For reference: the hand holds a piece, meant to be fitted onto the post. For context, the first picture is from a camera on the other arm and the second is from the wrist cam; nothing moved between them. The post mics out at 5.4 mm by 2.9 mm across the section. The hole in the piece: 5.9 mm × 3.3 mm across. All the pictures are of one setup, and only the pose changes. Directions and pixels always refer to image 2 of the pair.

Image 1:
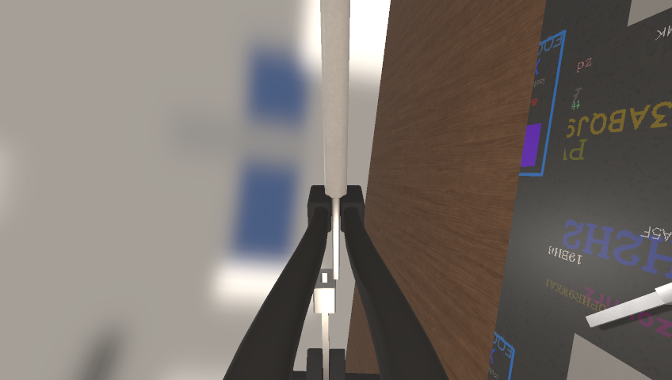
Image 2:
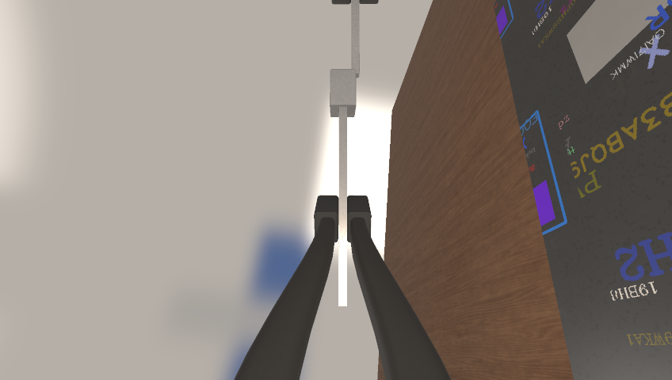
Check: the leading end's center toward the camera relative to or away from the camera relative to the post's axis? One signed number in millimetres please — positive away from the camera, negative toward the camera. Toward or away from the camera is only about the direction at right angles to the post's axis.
-0.8

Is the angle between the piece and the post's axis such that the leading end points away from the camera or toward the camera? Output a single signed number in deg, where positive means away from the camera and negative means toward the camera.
+5

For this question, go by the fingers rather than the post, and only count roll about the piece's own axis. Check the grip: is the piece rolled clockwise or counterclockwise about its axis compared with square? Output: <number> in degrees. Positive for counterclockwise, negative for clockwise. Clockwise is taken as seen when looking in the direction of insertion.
-1

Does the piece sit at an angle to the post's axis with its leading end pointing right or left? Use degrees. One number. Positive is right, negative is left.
0
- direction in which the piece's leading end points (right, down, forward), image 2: [0.00, -0.99, 0.13]
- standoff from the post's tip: 0.7 mm

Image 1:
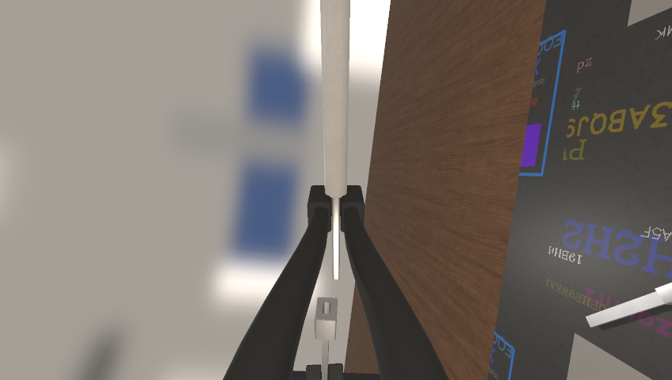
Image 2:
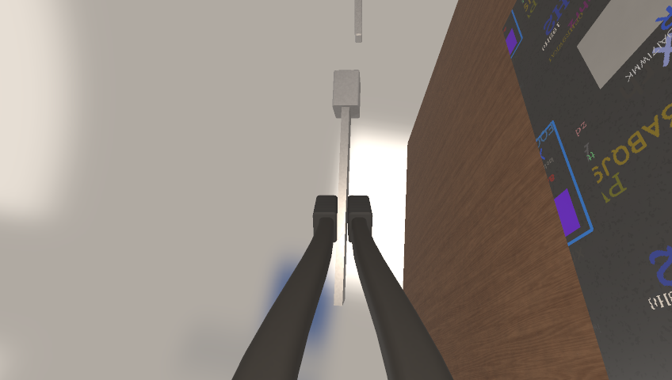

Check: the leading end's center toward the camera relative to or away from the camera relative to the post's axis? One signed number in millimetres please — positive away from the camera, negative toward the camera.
-2.3

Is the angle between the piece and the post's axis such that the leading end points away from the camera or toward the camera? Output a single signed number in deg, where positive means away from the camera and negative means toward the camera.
0

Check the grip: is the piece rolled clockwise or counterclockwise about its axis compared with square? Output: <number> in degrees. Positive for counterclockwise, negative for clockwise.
+5

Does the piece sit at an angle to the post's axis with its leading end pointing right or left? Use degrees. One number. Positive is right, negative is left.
+2
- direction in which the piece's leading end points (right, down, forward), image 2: [0.04, -0.99, 0.15]
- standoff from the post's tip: 17.4 mm

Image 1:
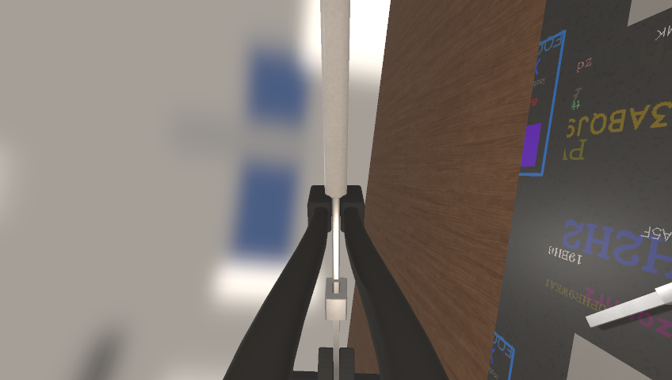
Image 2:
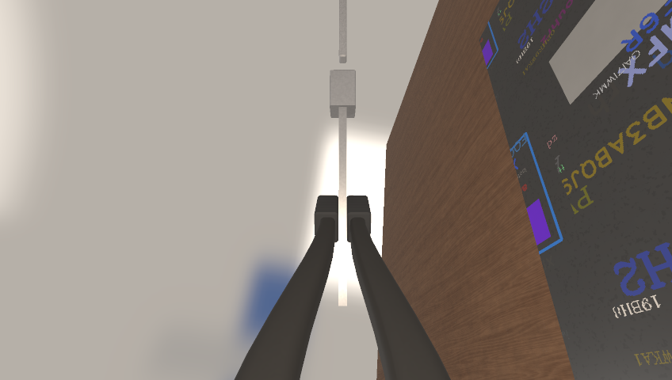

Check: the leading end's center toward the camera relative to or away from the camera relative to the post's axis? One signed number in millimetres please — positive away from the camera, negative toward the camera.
0.0

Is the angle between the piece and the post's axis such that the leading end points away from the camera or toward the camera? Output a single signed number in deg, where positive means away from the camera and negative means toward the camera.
0

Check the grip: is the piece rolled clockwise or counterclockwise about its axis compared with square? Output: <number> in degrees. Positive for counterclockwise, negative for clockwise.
0

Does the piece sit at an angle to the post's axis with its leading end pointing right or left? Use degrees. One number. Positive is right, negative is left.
0
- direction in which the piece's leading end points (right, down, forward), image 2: [0.00, -0.99, 0.15]
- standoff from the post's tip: 7.3 mm

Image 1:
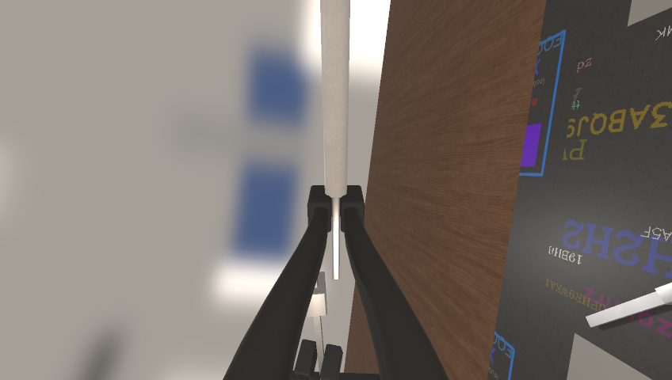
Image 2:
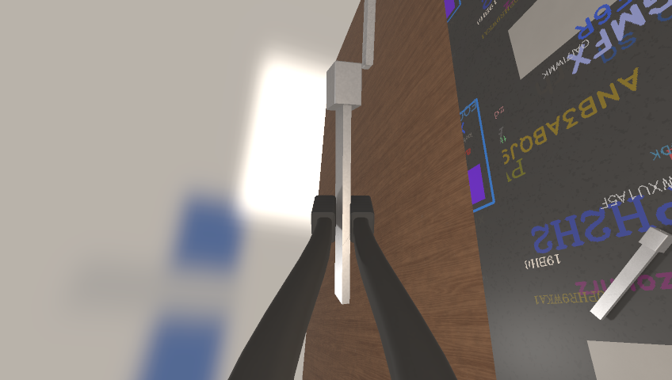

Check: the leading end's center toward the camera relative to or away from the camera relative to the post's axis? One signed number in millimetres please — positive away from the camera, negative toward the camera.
-4.5

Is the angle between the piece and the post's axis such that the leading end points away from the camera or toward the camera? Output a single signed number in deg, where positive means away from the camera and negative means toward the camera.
-1

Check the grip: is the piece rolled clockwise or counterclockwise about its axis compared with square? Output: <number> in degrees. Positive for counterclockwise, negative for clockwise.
-17

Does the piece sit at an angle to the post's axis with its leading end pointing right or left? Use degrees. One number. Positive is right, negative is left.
-2
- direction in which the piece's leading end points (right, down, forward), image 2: [0.01, -1.00, -0.07]
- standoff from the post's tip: 1.7 mm
